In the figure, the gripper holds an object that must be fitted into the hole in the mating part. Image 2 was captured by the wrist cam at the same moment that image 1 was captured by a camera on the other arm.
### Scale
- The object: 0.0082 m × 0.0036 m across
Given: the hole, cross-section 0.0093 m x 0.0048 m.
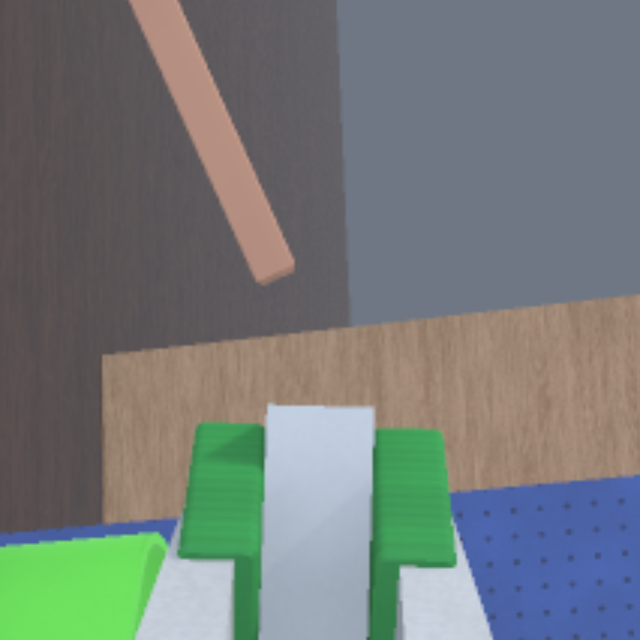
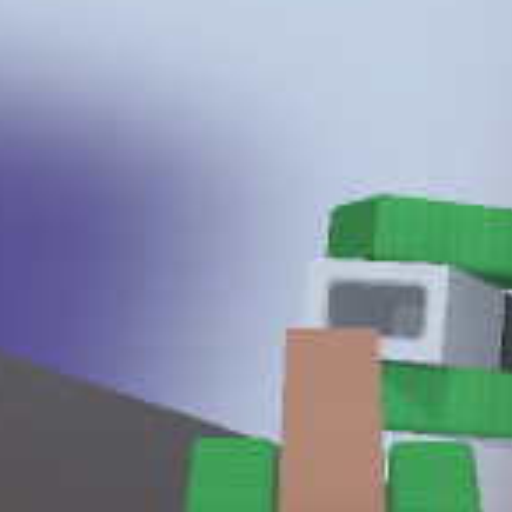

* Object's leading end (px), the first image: (276, 275)
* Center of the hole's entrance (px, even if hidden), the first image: (319, 417)
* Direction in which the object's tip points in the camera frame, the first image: [0.42, 0.88, 0.22]
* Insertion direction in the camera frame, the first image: [-0.04, 1.00, -0.05]
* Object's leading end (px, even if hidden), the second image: (332, 345)
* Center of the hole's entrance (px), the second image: (374, 309)
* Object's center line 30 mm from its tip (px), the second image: (331, 500)
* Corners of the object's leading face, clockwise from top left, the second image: (290, 329), (375, 330), (374, 361), (289, 360)
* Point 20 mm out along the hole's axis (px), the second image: (314, 289)
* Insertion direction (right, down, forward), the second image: [0.30, -0.07, 0.95]
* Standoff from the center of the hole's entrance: 12.3 mm
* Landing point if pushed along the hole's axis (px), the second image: (367, 354)
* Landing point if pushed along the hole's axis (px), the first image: (271, 416)
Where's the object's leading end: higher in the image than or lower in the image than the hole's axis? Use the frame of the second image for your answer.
Lower
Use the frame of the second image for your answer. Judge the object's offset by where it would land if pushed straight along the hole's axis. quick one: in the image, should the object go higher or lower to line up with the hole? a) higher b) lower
a
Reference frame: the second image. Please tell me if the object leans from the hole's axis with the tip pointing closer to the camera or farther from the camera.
Farther
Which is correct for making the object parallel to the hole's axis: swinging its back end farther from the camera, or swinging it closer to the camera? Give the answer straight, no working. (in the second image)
Farther
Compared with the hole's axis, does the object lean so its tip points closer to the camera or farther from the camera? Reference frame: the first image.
Farther
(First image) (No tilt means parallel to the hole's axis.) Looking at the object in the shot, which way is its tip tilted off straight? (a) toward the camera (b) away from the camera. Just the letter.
b
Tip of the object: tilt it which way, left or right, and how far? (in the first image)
26° to the left
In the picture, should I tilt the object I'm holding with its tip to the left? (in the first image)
Yes
